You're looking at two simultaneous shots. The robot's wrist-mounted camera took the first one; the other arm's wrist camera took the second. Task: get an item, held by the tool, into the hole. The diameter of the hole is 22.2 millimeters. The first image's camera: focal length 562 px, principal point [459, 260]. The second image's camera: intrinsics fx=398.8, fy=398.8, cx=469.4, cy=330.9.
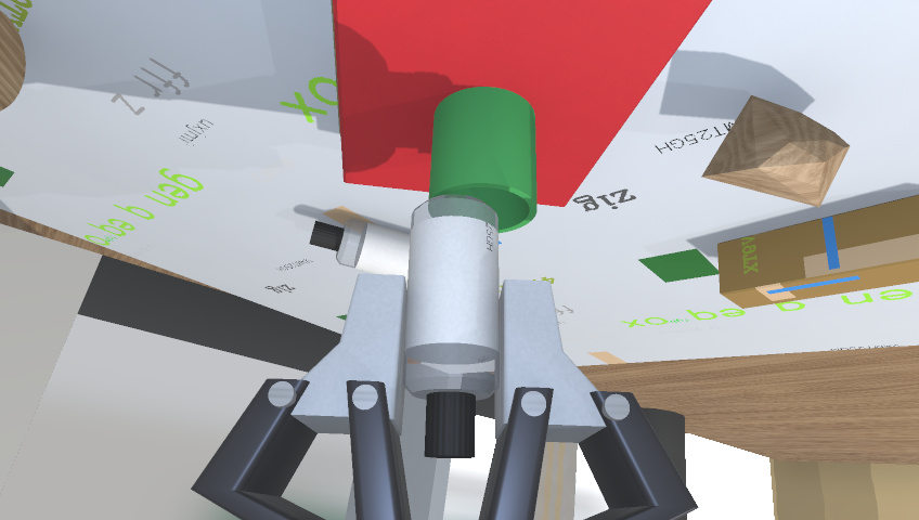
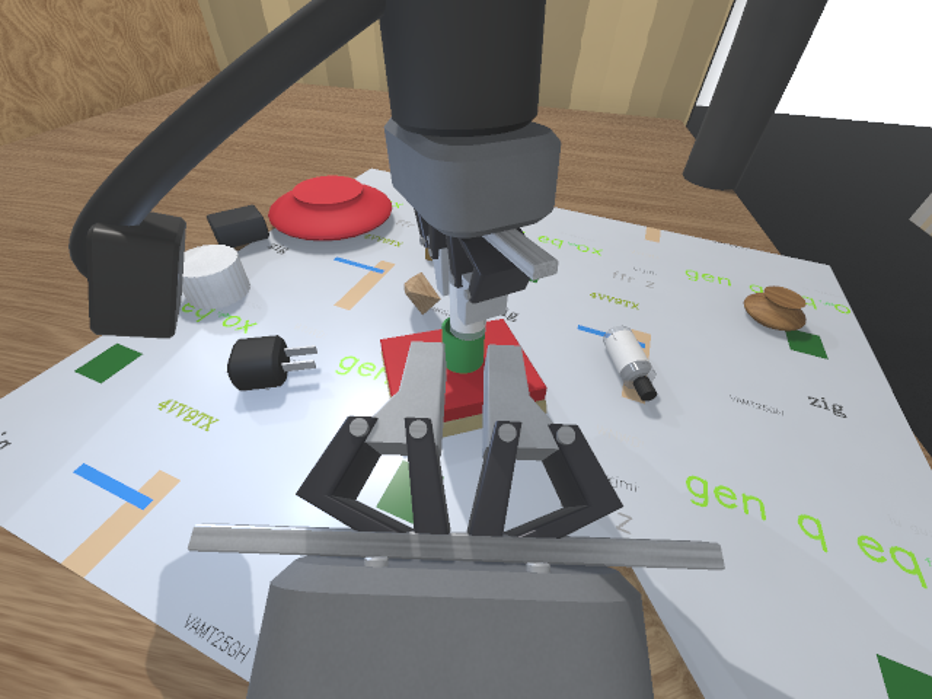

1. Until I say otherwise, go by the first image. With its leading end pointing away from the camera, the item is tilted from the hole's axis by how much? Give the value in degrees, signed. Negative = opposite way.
-0.1

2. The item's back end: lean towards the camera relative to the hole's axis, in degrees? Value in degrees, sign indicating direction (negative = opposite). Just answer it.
-0.1

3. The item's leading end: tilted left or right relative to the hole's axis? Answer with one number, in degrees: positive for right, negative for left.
-1.2
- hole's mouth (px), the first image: [482, 210]
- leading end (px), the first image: [454, 211]
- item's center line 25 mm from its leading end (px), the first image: [452, 312]
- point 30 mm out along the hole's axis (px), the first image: [479, 334]
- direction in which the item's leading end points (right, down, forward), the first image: [0.01, -0.92, 0.38]
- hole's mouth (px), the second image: [463, 326]
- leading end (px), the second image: [468, 332]
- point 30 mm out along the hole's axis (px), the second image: [463, 282]
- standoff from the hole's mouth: 0.3 mm
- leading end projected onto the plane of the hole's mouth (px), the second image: [468, 332]
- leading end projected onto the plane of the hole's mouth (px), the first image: [454, 209]
